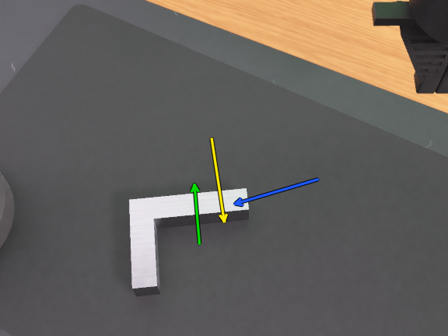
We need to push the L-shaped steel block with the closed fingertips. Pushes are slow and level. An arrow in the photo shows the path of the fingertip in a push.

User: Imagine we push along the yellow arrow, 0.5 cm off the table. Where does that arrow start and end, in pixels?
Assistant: From (211, 138) to (224, 221)

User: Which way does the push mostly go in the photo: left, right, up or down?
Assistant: down

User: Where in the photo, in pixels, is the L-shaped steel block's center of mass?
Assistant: (173, 227)

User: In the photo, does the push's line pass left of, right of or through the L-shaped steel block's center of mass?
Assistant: Right of it

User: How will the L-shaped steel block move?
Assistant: It slides, and turns clockwise by about 25° (seen from above).
